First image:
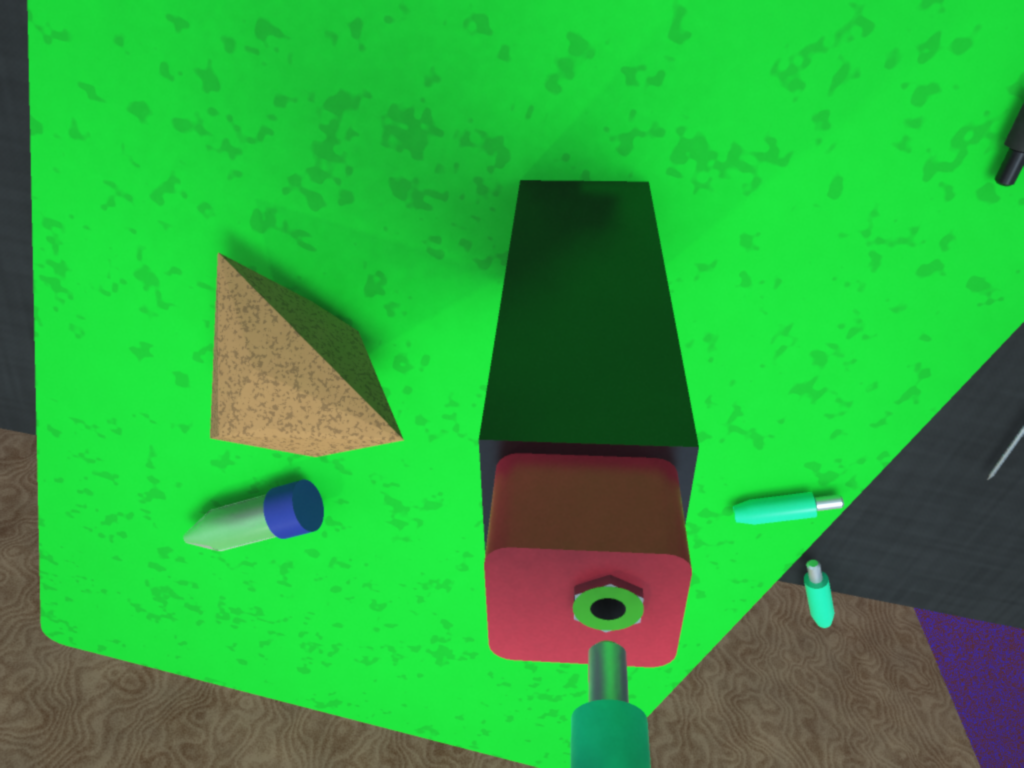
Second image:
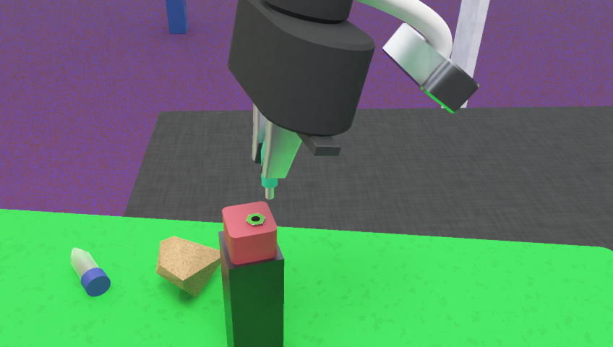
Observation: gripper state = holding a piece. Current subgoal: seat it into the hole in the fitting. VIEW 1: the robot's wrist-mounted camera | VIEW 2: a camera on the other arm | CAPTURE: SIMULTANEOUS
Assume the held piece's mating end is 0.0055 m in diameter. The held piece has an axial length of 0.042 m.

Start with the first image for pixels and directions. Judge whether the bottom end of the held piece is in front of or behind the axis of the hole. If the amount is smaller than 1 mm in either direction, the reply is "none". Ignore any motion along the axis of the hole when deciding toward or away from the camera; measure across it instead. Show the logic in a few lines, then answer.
The first image: tip at [607, 648], hole at [608, 609]
The second image: tip at [269, 197], hole at [255, 218]
Let g be the gap along the axis, d the offset away from the first image's camera, and s the offset to the right in the first image
s ≈ -0.4 mm
In the first image it looks 5.5 mm out along the axis: 0.8 g + 0.6 d = 5.5
In the second image it looks 9.5 mm across the axis (right is positive): -0.96 d + 0.29 s = 9.5
Solving: g = 14.4 mm, d = -10.0 mm
Answer: In front
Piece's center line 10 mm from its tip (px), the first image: [608, 713]
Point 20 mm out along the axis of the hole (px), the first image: [612, 722]
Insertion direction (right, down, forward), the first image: [0.07, -0.60, 0.80]
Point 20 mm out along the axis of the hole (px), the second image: [254, 193]
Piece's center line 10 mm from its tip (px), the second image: [269, 185]
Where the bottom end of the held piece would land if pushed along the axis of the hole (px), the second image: [269, 215]
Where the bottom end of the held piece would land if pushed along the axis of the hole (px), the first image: [604, 570]

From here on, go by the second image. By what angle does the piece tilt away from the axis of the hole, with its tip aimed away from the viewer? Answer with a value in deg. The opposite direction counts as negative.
0
